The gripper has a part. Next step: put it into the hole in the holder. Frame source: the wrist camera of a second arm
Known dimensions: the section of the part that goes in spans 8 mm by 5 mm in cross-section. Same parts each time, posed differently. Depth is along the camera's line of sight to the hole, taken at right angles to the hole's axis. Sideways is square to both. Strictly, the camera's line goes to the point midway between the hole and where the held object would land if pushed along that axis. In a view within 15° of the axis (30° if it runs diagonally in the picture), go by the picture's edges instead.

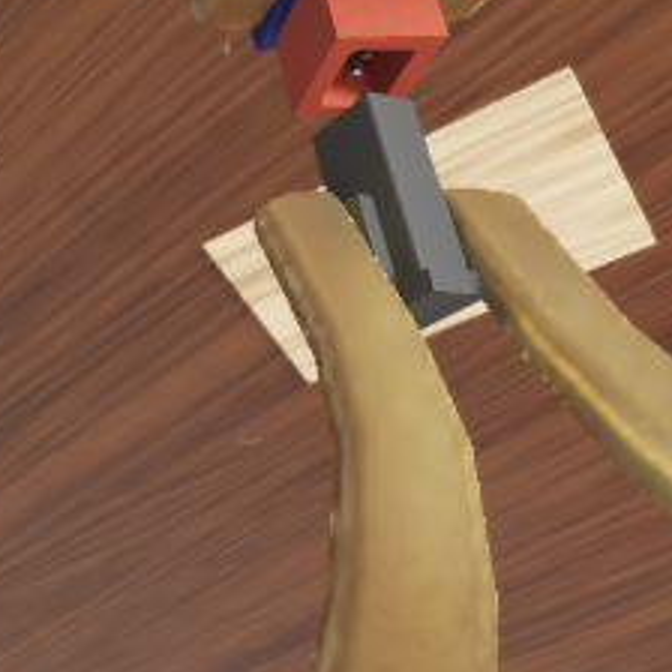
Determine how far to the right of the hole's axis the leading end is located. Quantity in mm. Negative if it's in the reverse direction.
-1.3
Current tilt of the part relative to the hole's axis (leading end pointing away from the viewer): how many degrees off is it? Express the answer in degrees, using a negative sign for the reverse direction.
-1
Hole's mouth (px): [365, 78]

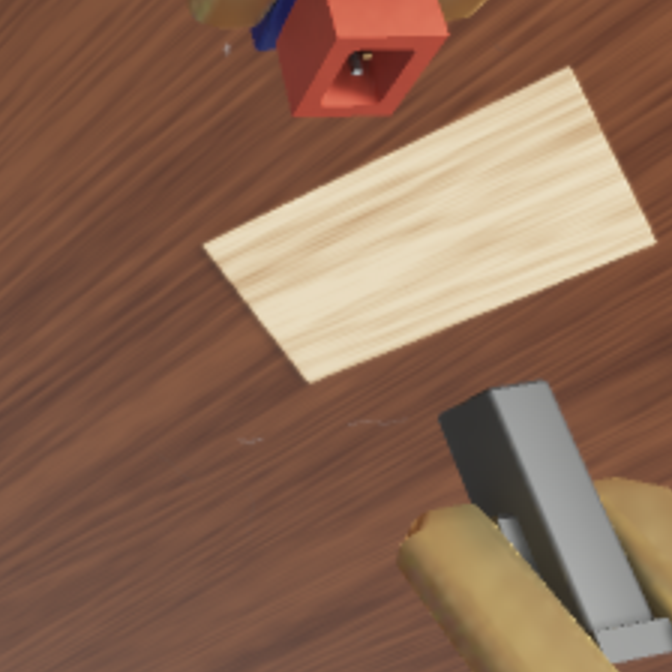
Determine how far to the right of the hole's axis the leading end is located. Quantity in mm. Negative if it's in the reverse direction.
2.4
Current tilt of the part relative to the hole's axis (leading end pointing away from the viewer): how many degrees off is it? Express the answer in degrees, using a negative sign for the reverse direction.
-6
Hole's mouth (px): [365, 78]

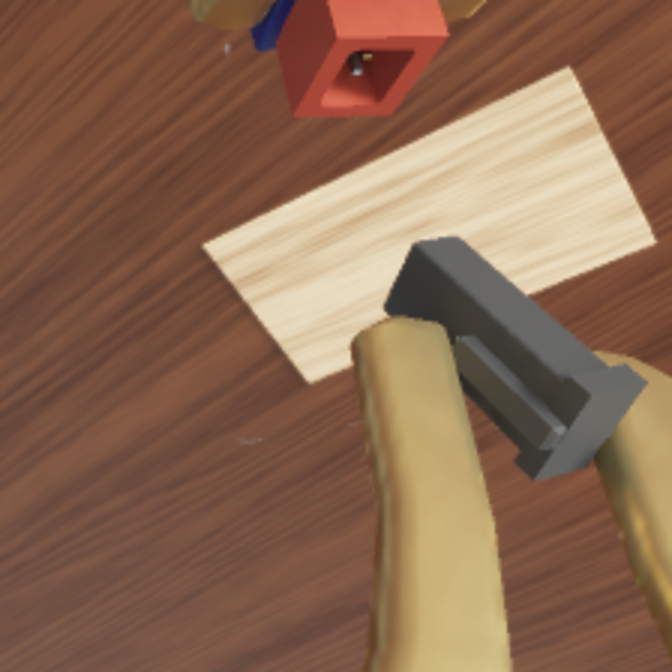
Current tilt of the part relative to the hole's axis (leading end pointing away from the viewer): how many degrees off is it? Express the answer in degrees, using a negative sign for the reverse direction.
13
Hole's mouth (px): [365, 78]

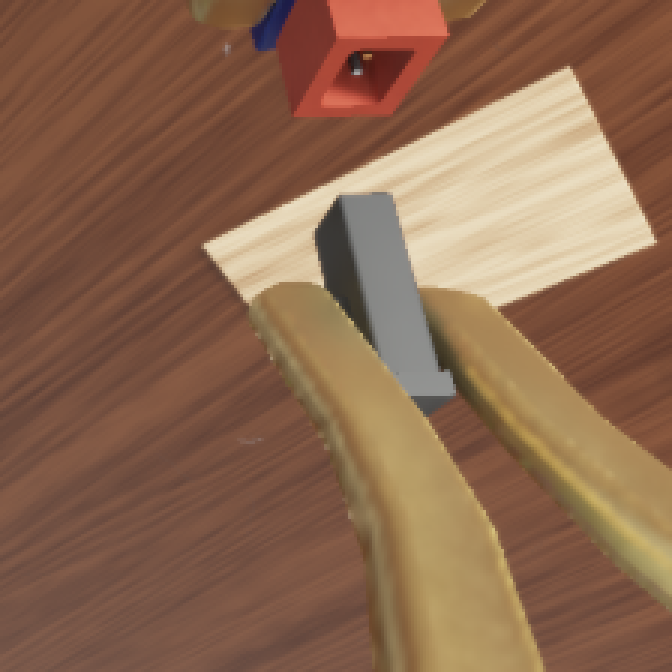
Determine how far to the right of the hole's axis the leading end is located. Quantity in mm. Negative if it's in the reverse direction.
-4.0
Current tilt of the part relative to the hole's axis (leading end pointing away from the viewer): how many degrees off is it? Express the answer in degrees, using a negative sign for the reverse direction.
0
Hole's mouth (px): [365, 78]

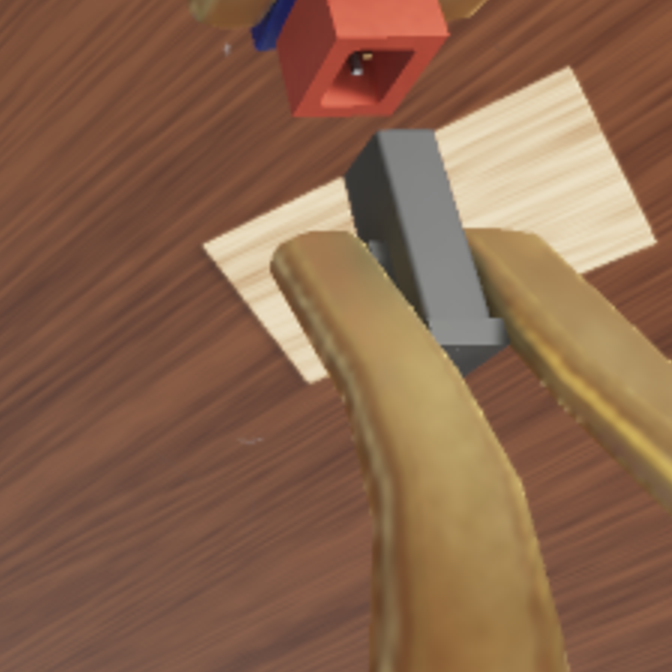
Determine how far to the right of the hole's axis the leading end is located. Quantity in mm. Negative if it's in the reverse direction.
0.0
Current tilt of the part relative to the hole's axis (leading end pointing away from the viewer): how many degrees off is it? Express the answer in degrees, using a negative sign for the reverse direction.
0
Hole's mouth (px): [365, 78]

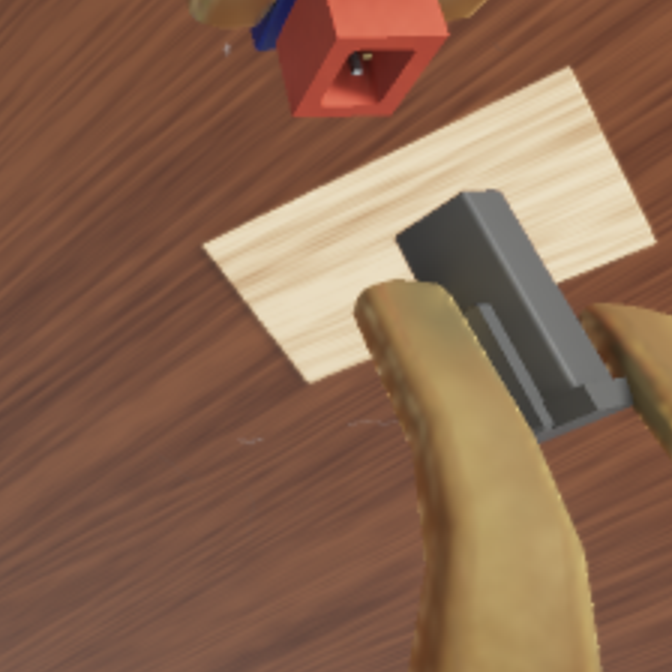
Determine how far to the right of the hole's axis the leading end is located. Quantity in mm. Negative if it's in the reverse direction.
3.1
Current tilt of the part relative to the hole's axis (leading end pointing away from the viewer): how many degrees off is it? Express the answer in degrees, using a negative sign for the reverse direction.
-7
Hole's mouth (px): [365, 78]

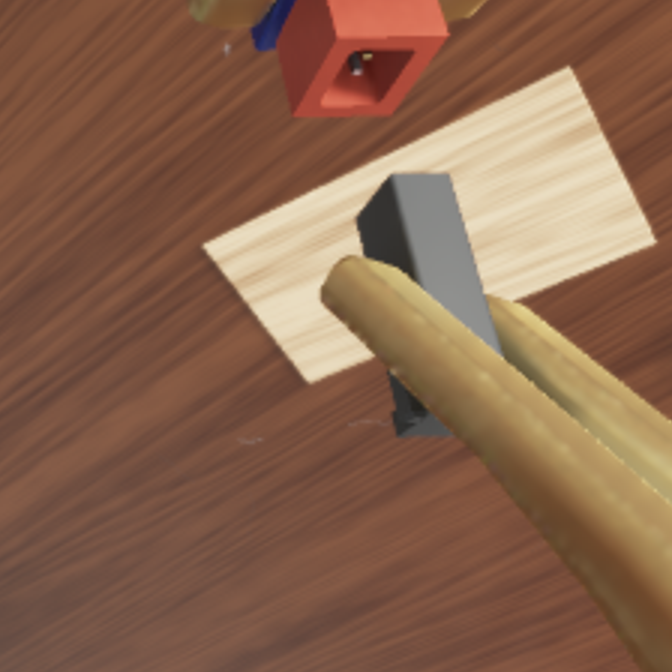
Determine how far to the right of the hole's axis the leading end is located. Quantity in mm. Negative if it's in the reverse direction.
0.2
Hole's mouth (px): [365, 78]

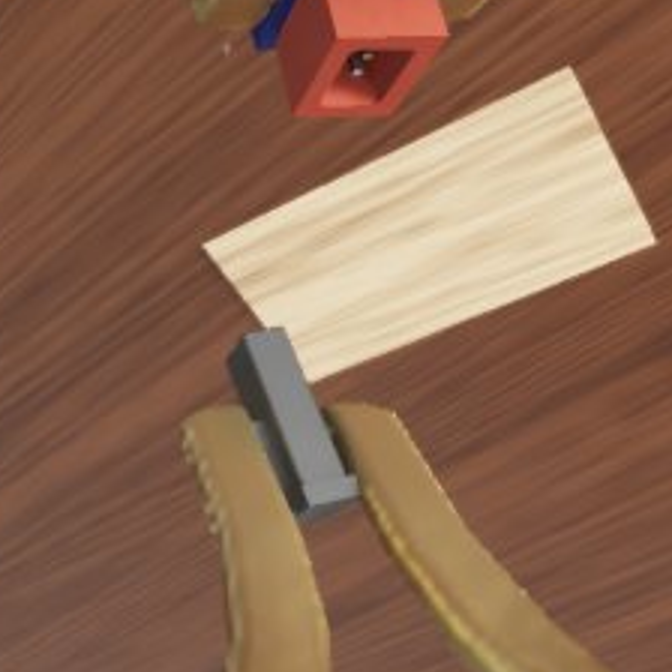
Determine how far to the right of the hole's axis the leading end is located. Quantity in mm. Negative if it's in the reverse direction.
-15.5
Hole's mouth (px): [365, 78]
